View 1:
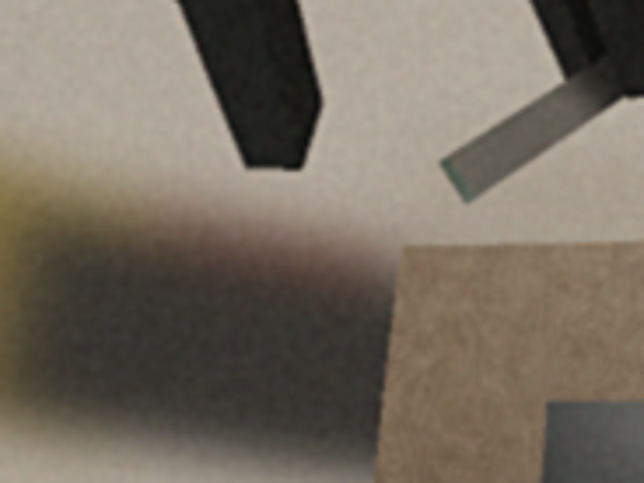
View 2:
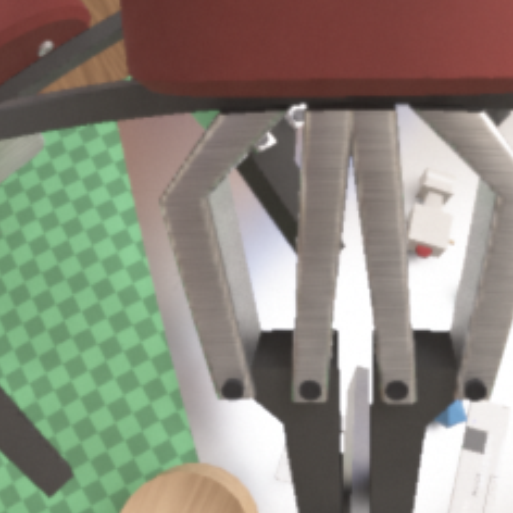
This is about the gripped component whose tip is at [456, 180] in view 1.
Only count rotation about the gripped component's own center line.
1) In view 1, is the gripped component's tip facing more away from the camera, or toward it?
Toward
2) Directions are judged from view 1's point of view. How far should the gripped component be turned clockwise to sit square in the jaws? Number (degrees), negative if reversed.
18
